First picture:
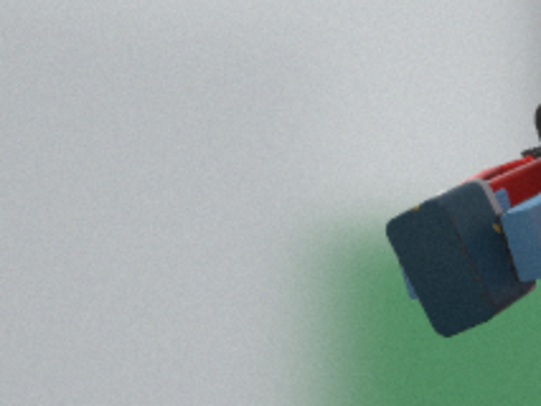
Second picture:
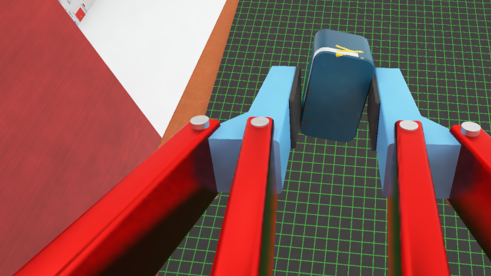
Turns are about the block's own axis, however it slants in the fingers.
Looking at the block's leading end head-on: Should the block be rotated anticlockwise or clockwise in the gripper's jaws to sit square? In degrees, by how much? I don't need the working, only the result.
clockwise, 12 degrees

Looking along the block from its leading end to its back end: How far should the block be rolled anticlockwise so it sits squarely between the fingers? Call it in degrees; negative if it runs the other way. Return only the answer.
-12

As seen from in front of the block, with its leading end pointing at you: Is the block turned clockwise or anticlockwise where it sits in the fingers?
anticlockwise

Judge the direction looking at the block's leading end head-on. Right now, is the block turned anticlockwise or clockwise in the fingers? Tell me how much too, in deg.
anticlockwise, 12 degrees
